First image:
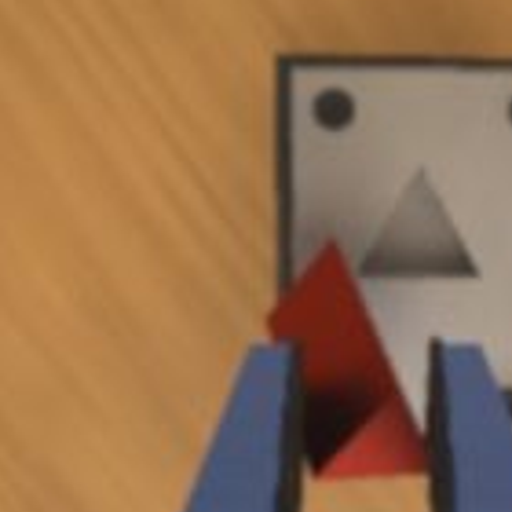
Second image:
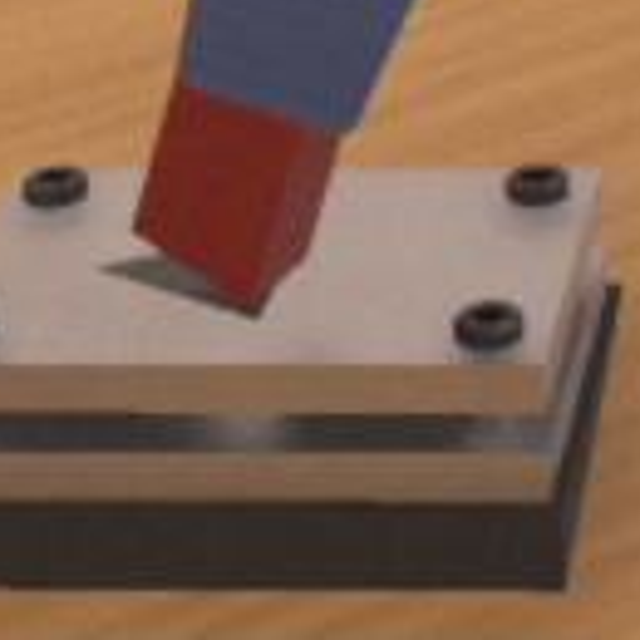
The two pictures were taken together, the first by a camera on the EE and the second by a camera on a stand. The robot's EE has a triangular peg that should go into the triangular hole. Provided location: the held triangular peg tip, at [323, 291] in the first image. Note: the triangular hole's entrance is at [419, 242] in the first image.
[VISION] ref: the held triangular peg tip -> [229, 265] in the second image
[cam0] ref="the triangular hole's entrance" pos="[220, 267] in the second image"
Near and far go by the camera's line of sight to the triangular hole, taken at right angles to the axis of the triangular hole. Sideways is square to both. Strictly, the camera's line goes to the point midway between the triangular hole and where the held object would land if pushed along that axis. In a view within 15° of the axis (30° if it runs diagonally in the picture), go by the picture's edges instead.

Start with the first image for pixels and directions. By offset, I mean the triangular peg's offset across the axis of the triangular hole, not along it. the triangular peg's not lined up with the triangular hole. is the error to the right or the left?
to the left
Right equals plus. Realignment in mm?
16 mm
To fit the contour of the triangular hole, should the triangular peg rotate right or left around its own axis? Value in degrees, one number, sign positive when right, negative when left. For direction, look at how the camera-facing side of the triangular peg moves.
-6
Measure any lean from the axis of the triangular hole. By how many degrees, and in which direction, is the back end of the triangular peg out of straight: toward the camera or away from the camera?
20°, away from the camera
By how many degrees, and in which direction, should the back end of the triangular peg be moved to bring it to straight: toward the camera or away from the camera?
20°, toward the camera
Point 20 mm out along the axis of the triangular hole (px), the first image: [444, 280]
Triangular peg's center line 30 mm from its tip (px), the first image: [378, 432]
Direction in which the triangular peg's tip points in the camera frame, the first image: [-0.25, -0.62, 0.74]
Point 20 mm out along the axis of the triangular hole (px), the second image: [206, 63]
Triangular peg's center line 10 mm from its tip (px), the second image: [260, 156]
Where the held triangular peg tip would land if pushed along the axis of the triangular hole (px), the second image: [234, 344]
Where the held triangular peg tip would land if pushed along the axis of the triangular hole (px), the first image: [320, 276]
